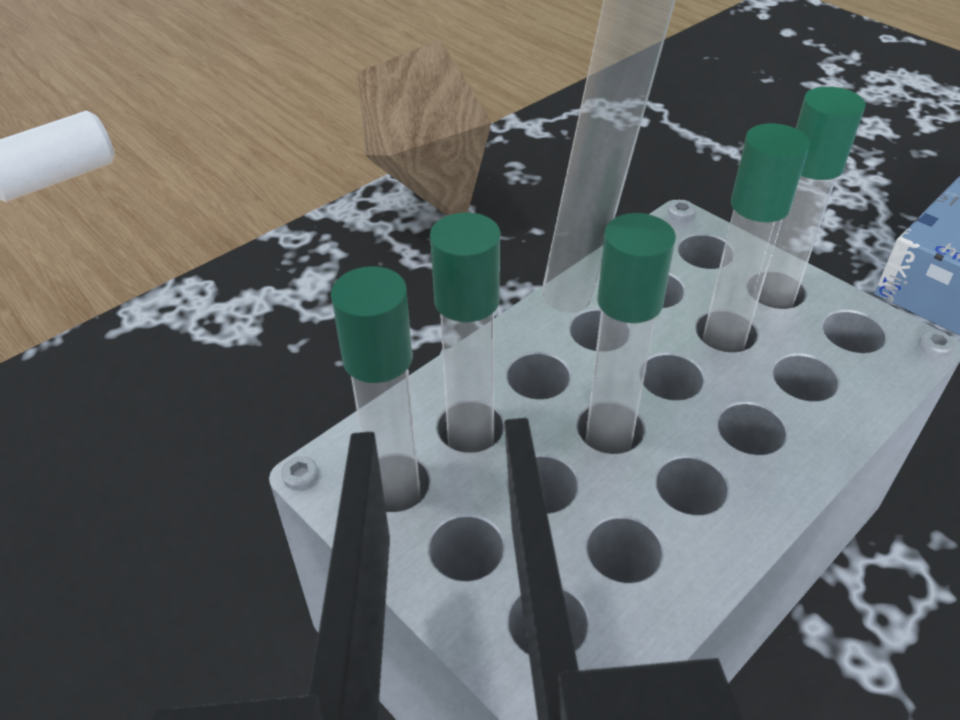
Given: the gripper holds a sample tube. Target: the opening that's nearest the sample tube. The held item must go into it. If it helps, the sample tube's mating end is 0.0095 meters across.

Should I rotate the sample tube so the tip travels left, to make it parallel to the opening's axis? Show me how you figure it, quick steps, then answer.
Tip at (566, 296)
50 mm back along its center line: (625, 54)
If it were straight, that would be at (587, 39)
The difference has a component of 38.7 px right
At about 6.96 px/mm, that's 38.7 / 6.96 = 5.6 mm
Its top leans asin(5.6 / 50) = 6° that way, so its tip points left
Final answer: no

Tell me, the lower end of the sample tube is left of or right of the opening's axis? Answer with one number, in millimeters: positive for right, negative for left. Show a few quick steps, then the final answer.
Tip at (566, 296), opening at (538, 375)
Gap along the axis ≈ 26.5 mm
Pushed straight in, it lands at (558, 391)
Its miss has a component of 21.1 px right
Scale that way ≈ 4.75 px/mm
Offset = 21.1 / 4.75 = 4.4 mm
Final answer: 4.4

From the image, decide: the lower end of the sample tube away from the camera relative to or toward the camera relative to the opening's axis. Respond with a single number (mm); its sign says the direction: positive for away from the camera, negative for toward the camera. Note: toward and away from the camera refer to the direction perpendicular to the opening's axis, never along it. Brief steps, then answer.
Tip at (566, 296), opening at (538, 375)
Gap along the axis ≈ 26.5 mm
Pushed straight in, it lands at (558, 391)
Its miss has a component of 15.0 px toward the camera
Scale that way ≈ 3.47 px/mm
Offset = 15.0 / 3.47 = 4.3 mm
Final answer: -4.3

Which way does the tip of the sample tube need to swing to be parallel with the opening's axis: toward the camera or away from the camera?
toward

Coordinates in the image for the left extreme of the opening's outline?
(507, 372)

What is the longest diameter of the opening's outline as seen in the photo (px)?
62 px

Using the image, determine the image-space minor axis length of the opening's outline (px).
45 px

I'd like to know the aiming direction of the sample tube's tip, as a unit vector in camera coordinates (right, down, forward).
[-0.09, 0.64, 0.77]
